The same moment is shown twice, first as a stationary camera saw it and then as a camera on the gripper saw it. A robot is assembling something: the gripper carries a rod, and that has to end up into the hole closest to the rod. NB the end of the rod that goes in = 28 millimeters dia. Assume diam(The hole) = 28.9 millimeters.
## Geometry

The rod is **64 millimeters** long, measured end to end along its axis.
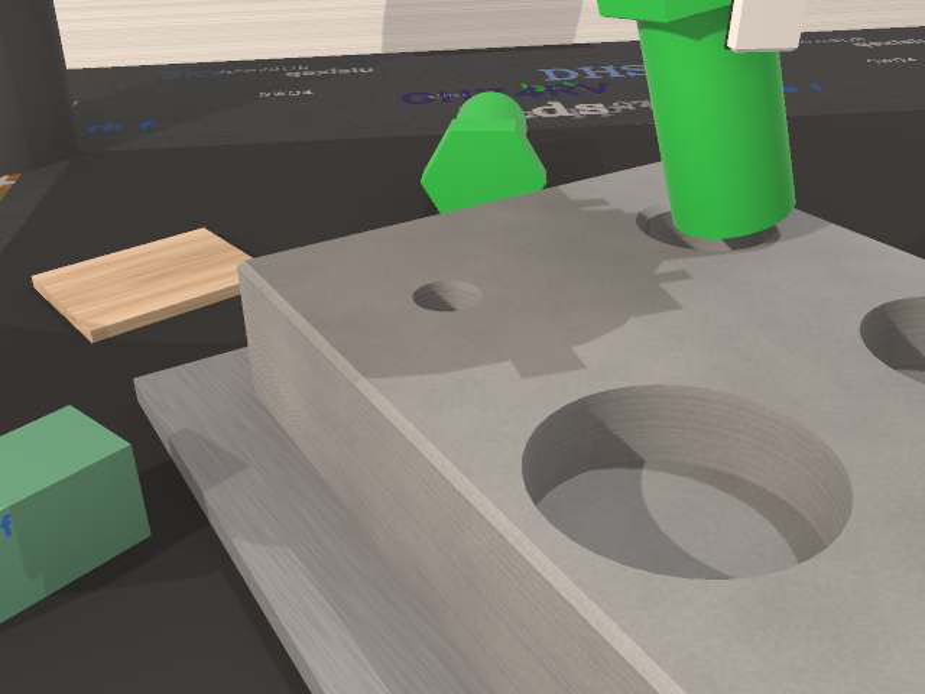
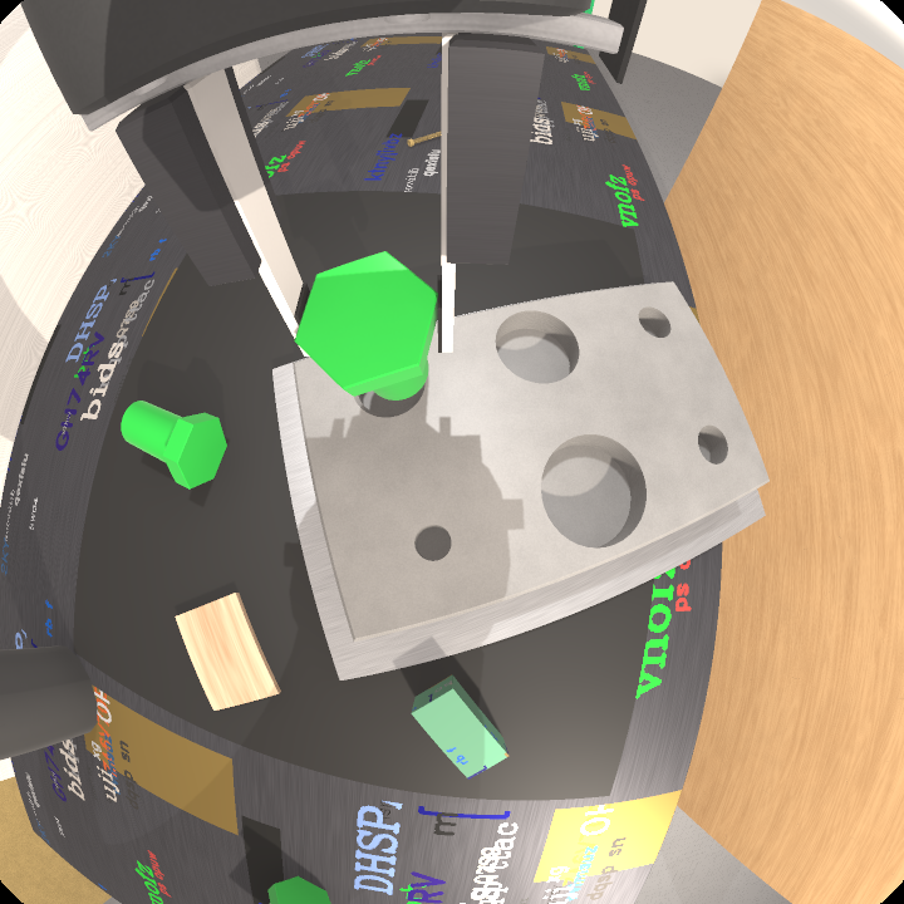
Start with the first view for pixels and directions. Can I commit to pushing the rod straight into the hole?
Not yet. Tilt the rod's rear end 13.2° to the right and 6.5° further from the camera, pivoting on its tip. Shift the rod 5.9 mm to the left and 1.3 mm further from the camera. Then guide it straight in.
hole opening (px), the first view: [705, 223]
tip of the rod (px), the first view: [732, 209]
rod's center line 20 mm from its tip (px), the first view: [721, 129]
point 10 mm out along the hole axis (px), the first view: [709, 183]
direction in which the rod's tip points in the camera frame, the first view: [0.27, 0.82, 0.51]
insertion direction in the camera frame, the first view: [0.02, 0.87, 0.48]
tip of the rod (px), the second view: [396, 368]
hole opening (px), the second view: [388, 382]
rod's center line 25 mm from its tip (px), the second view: [387, 353]
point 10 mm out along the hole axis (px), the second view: [384, 372]
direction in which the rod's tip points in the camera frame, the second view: [0.00, 0.02, 1.00]
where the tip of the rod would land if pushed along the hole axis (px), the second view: [397, 373]
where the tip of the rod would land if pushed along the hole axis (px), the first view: [730, 227]
